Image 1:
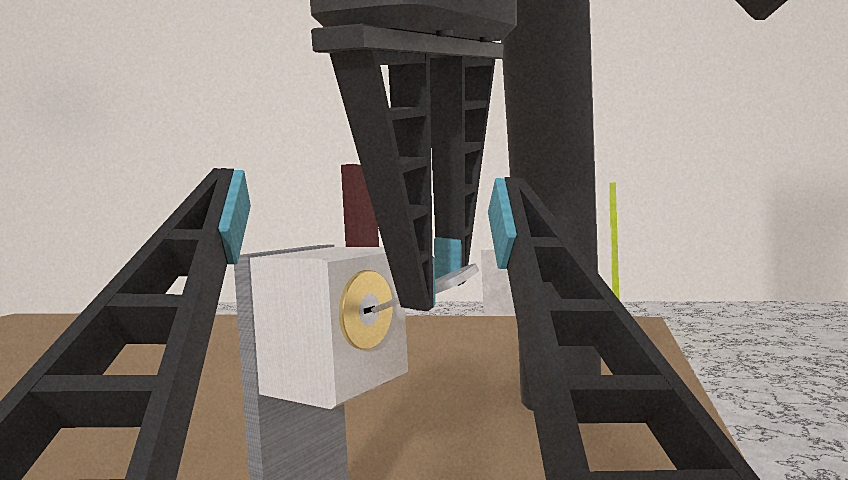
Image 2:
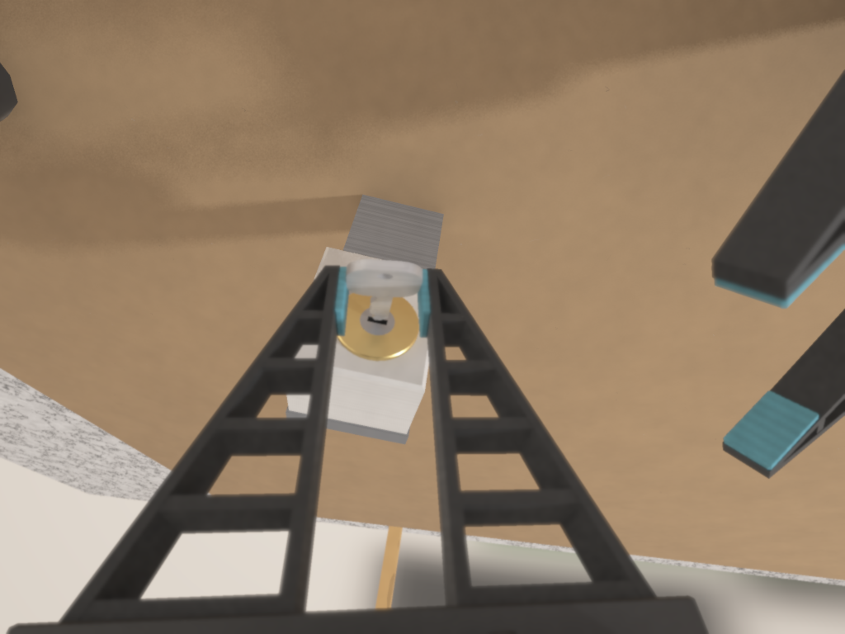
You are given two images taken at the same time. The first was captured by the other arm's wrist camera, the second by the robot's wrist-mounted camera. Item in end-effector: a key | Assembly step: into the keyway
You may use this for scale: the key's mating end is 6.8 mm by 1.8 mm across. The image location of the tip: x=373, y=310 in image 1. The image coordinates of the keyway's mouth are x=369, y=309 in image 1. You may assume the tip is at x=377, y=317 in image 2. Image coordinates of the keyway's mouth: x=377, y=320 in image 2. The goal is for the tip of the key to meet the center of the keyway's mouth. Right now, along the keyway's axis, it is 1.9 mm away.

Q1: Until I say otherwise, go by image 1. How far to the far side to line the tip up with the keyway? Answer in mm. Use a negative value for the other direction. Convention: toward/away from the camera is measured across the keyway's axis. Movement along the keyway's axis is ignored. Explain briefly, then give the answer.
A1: Image 1: tip at x=373, y=310, keyway at x=369, y=309
Image 2: tip at x=377, y=317, keyway at x=377, y=320
Let g be the gap along the axis, d the offset away from image 1's camera, and s the offset downward in image 1
s ≈ 0.0 mm
In image 1 it looks 1.5 mm out along the axis: 0.78 g + 0.63 d = 1.5
In image 2 it looks 0.0 mm across the axis (right is positive): -0.96 d + 0.28 s = 0.0
Solving: g = 1.9 mm, d = 0.0 mm
Final answer: 0.0

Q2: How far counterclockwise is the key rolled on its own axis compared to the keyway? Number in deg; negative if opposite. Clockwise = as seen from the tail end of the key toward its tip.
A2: +11

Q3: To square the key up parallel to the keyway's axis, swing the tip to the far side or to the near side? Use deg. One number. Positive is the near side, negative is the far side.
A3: +5

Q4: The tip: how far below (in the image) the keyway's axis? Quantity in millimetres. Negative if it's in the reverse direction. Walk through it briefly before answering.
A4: Tip at x=373, y=310, keyway at x=369, y=309
Gap along the axis ≈ 1.9 mm
Pushed straight in, it lands at x=369, y=309
Its miss has a component of 0.1 px toward the bottom of the picture
Scale that way ≈ 2.53 px/mm
Offset = 0.1 / 2.53 = 0.0 mm
Final answer: 0.0
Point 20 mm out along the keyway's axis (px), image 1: x=410, y=312
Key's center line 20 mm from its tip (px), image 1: x=410, y=295
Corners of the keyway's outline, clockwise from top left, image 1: x=363, y=308, x=375, y=305, x=375, y=310, x=363, y=314
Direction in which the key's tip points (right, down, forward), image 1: [-0.76, 0.34, 0.56]
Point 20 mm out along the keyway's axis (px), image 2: x=383, y=286
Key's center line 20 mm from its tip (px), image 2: x=380, y=300
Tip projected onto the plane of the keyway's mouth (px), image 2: x=377, y=320
